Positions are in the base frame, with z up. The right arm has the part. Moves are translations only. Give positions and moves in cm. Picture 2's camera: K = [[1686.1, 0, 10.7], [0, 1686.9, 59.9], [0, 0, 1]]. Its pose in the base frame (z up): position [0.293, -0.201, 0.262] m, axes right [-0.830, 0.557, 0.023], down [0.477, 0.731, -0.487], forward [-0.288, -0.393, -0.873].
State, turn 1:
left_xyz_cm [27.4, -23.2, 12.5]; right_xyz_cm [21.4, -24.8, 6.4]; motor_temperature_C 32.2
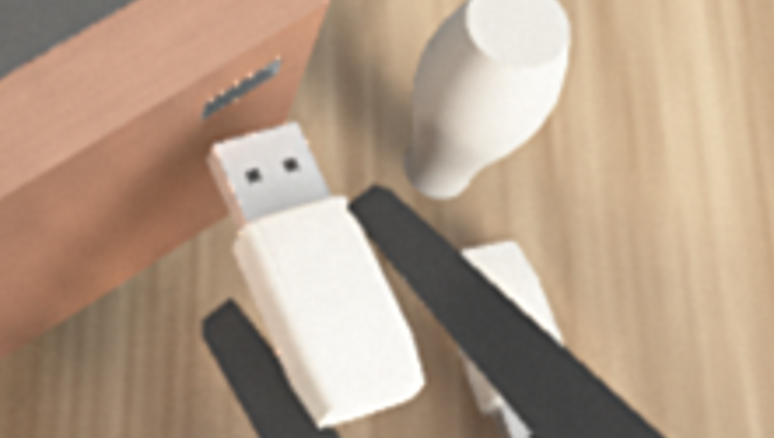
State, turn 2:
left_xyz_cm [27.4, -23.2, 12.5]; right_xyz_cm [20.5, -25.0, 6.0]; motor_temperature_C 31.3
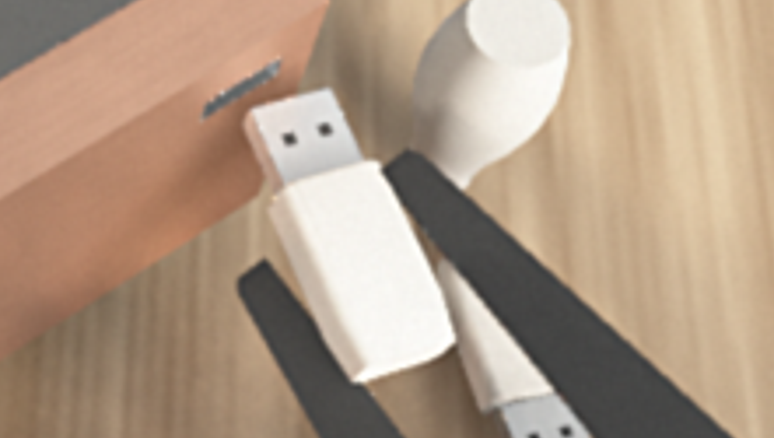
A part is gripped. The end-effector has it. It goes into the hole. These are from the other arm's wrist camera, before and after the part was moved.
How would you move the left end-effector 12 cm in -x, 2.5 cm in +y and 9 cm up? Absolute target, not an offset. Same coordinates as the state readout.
[15.4, -20.7, 21.5]
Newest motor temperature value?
31.3 C
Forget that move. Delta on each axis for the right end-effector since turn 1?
[-0.9, -0.2, -0.4]
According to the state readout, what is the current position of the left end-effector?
[27.4, -23.2, 12.5]
